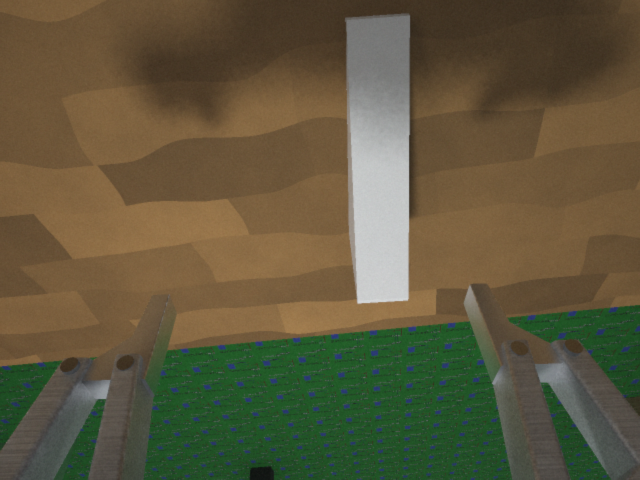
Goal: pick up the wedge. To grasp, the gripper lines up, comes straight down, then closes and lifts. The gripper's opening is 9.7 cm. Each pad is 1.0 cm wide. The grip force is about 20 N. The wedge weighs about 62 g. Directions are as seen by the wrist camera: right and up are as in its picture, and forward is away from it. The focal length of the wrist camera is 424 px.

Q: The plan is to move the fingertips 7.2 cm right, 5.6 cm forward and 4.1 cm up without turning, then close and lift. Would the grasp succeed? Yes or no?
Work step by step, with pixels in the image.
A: Open fingertips: (371, 197) and (580, 191)
Their height above the table: 1.8 cm
Way in: a finger hits the wedge at (374, 232).
Answer: No
